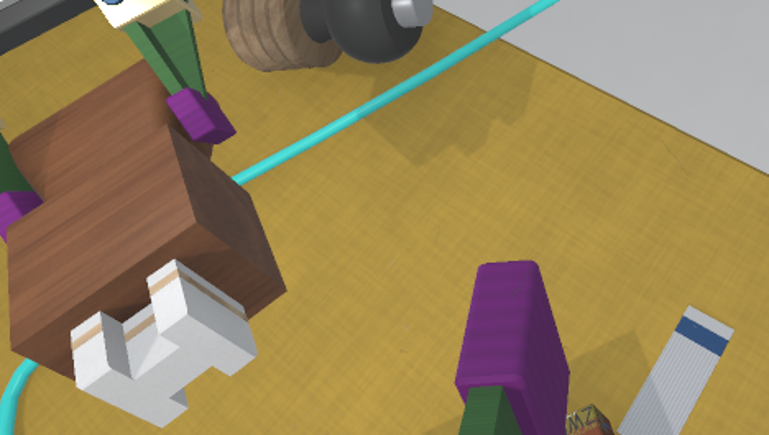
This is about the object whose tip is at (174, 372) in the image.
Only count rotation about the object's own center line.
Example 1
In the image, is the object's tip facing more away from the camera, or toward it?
Toward
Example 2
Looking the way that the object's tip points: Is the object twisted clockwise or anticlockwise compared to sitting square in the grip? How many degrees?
3° clockwise
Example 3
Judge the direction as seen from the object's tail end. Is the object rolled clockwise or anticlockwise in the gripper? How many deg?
3° clockwise
